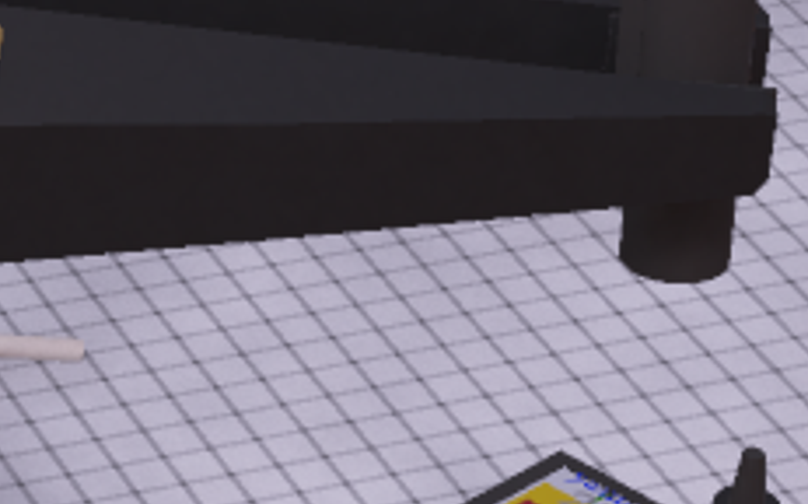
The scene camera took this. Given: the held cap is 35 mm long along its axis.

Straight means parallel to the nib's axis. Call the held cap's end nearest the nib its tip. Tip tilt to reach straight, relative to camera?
5° away from the camera.
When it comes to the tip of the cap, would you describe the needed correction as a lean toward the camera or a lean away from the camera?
Away
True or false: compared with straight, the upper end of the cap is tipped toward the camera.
False
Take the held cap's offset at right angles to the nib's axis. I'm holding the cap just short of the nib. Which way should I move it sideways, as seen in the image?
Right.
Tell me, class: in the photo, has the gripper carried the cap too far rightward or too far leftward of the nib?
It has carried it too far leftward.
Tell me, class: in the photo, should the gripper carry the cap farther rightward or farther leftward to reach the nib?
It should carry it farther rightward.
